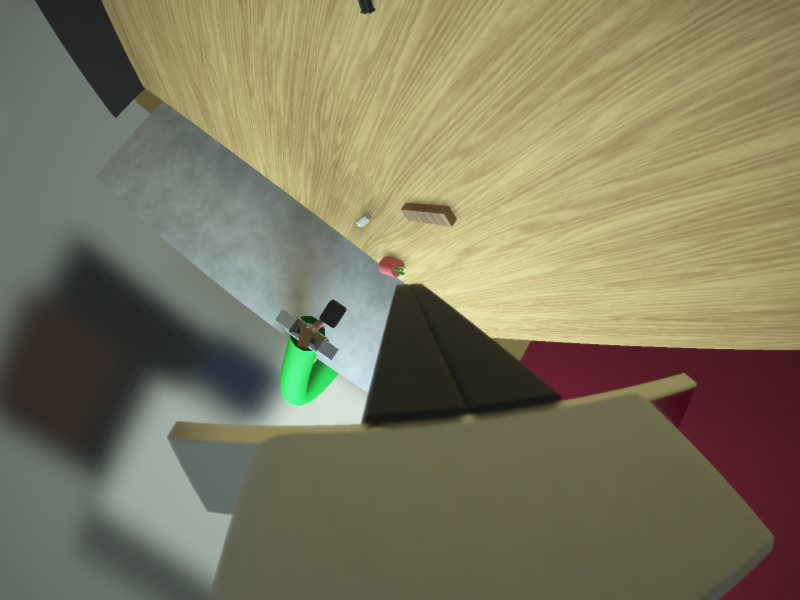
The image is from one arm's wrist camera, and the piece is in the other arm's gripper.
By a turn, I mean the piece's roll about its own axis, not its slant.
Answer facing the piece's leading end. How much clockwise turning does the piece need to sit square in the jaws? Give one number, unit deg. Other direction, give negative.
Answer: 23
